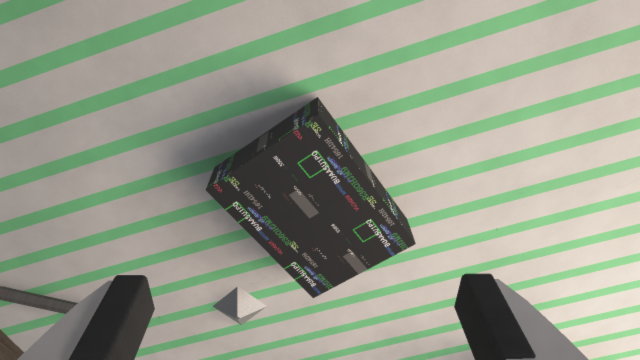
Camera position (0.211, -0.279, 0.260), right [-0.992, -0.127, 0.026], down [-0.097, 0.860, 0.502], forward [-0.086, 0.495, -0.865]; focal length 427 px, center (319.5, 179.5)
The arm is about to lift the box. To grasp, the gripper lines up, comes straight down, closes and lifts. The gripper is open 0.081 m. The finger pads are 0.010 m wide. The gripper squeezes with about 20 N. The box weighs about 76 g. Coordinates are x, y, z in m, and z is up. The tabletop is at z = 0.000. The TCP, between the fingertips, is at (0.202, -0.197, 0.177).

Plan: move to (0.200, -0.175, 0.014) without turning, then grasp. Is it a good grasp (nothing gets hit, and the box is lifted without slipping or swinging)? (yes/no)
no

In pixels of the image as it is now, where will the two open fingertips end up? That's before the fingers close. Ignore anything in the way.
(240, 125) and (370, 125)
